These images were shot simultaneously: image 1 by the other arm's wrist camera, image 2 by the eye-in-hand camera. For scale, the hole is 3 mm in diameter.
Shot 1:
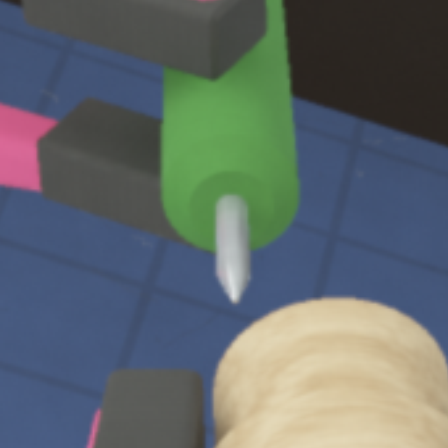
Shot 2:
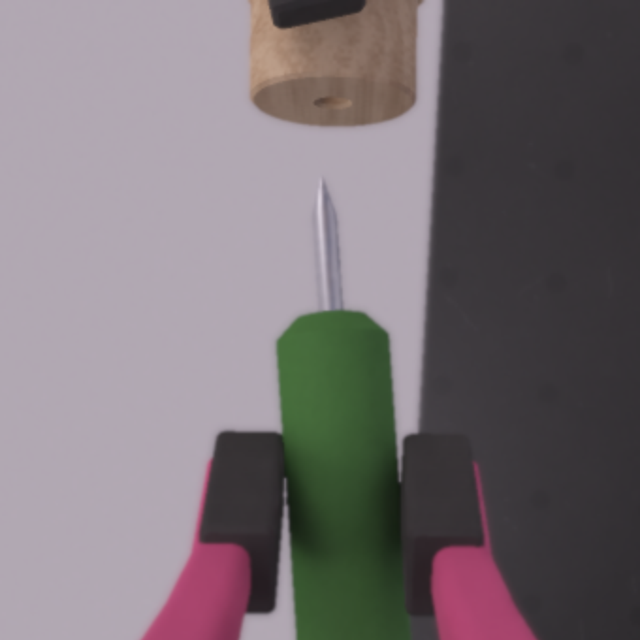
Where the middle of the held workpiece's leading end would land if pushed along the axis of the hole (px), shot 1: [239, 381]
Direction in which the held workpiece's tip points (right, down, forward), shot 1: [0.06, 0.61, -0.79]
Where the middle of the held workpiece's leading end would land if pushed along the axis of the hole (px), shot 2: [322, 81]
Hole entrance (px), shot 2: [332, 103]
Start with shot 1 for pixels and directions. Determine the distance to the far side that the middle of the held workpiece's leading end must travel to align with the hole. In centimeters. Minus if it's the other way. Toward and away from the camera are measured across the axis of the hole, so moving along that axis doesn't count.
0.12
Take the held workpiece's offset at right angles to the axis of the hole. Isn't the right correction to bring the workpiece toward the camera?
No
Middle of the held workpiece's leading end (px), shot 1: [235, 301]
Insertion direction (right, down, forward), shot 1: [0.07, 0.67, -0.74]
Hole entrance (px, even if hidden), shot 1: [331, 388]
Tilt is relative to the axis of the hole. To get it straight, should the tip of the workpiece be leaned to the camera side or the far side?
Lean it 5° to the far side.
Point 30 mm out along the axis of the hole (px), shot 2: [328, 415]
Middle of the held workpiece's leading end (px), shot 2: [321, 176]
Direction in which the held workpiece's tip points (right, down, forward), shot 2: [-0.07, -1.00, 0.02]
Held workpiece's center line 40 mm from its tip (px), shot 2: [351, 613]
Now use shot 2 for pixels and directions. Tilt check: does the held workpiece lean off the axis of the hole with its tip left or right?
Left
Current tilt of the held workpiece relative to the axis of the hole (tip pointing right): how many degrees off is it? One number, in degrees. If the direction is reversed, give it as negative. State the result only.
-5
